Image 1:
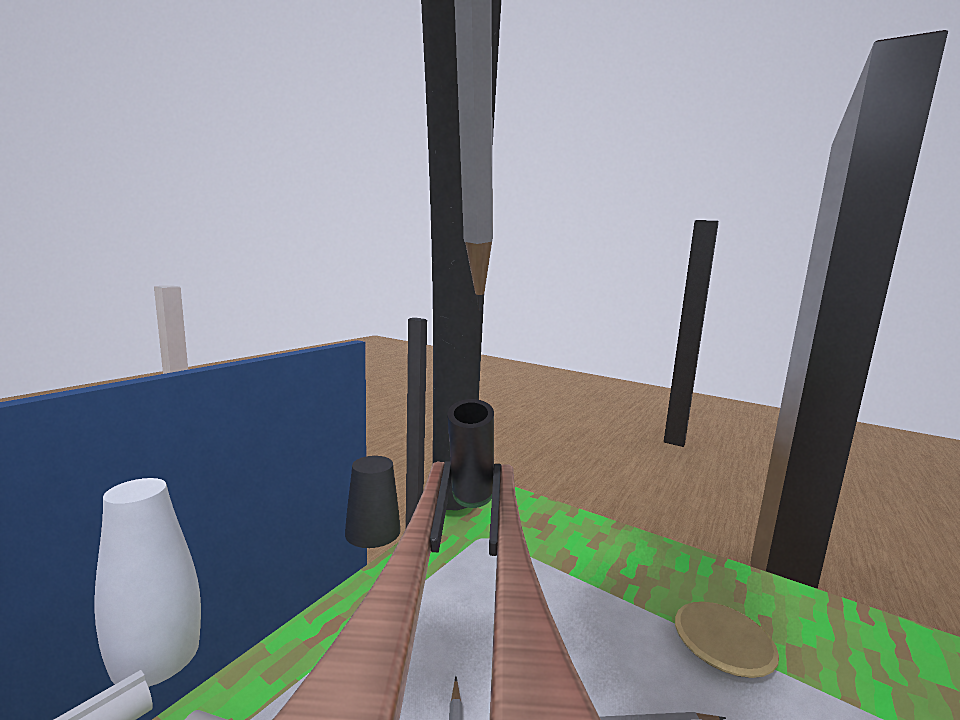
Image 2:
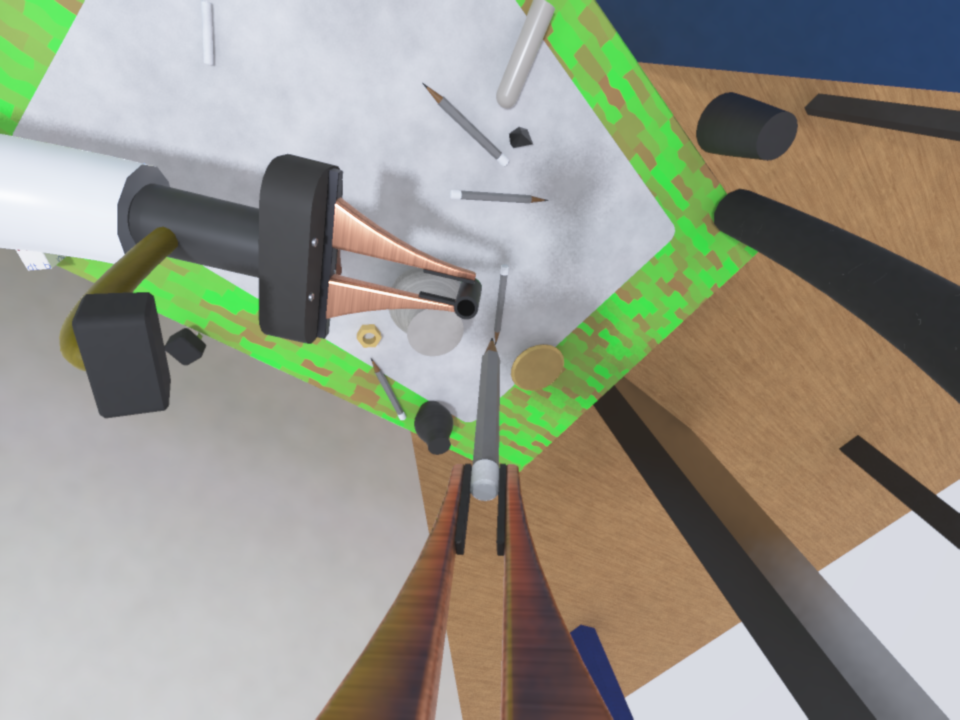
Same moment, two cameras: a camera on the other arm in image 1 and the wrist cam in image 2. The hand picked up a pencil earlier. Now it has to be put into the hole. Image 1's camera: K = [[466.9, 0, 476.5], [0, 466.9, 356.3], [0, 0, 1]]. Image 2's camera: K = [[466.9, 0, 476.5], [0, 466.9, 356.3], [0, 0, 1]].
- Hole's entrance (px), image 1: (470, 412)
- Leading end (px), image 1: (480, 309)
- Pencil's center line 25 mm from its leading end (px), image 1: (478, 230)
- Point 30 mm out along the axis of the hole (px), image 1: (468, 328)
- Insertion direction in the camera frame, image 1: [0.02, 0.86, 0.52]
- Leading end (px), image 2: (492, 338)
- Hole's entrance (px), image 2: (466, 308)
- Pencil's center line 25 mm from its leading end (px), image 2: (490, 360)
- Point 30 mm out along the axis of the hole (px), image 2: (460, 329)
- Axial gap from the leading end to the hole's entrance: 27 mm
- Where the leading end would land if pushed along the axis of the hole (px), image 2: (494, 318)
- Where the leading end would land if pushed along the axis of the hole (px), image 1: (481, 381)
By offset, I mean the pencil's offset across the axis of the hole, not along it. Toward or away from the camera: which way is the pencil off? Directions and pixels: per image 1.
Away from the camera
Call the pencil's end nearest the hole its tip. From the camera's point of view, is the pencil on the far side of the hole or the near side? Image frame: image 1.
The far side
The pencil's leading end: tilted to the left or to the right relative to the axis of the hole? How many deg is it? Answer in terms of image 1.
0.3 deg right
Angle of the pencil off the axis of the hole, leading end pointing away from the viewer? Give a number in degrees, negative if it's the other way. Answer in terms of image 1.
-1.2
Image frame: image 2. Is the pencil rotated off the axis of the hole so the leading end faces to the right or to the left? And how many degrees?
1.2 deg left
